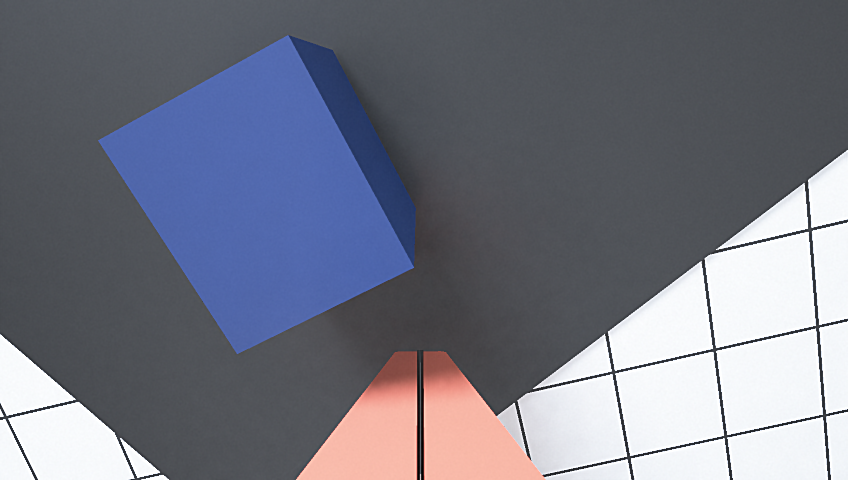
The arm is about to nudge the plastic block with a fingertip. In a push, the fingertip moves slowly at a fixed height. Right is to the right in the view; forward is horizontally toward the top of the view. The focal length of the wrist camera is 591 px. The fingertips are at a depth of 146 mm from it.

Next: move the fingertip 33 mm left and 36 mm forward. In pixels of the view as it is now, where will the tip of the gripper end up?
[275, 216]

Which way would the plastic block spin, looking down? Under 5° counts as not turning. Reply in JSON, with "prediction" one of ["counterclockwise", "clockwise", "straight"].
{"prediction": "clockwise"}

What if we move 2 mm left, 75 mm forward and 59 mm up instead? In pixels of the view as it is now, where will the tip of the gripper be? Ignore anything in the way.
[402, 9]

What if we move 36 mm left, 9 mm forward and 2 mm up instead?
[268, 330]

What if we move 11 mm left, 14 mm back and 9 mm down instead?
[381, 390]
